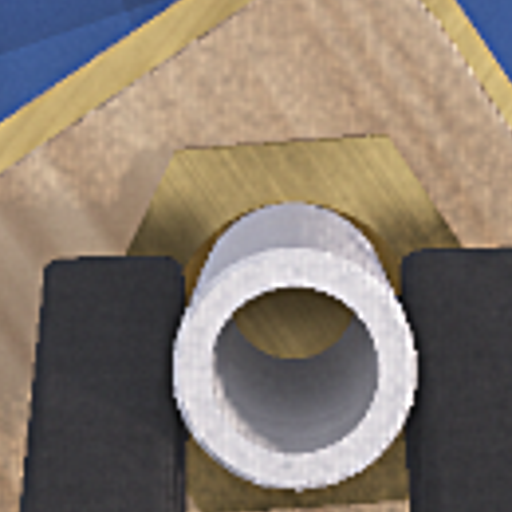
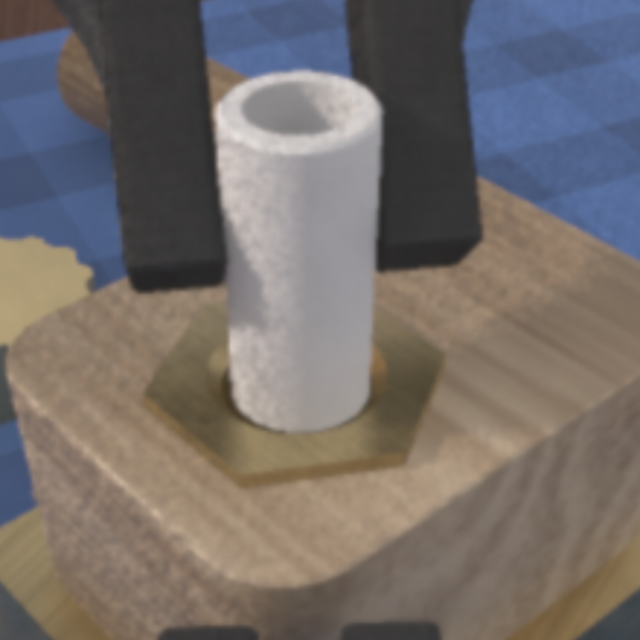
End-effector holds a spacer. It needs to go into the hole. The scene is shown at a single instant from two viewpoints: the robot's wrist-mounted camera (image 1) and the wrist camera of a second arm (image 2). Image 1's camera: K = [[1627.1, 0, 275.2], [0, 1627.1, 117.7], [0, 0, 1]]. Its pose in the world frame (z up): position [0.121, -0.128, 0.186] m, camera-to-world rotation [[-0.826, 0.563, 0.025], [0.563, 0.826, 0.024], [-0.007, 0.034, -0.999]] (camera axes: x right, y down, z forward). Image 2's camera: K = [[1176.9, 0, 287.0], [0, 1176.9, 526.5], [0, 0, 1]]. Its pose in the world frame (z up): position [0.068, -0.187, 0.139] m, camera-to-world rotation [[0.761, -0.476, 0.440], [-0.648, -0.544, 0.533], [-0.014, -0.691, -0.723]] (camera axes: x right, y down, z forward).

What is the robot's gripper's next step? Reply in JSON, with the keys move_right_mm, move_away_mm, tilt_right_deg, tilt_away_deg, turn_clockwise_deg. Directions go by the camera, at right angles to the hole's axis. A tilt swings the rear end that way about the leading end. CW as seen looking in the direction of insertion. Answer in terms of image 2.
{"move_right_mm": -0.4, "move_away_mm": 2.5, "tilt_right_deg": 0, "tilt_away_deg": 0, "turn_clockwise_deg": 0}
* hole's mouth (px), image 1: [294, 326]
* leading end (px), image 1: [292, 295]
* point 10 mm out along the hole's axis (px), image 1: [295, 348]
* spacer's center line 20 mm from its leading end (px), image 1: [293, 338]
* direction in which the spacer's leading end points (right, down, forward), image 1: [0.01, -0.03, 1.00]
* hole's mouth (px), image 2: [296, 373]
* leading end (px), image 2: [300, 386]
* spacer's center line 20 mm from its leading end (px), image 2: [299, 220]
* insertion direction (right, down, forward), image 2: [0.01, 0.69, 0.72]
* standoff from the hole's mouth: 0 mm
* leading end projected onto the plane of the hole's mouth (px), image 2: [300, 387]
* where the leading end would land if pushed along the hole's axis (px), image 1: [292, 294]
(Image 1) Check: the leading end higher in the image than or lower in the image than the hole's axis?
higher
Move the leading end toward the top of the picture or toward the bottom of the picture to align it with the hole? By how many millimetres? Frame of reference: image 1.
2 mm down
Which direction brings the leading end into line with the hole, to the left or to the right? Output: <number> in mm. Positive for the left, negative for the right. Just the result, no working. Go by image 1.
0
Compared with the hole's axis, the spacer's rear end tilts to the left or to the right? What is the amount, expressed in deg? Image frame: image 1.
0.0°
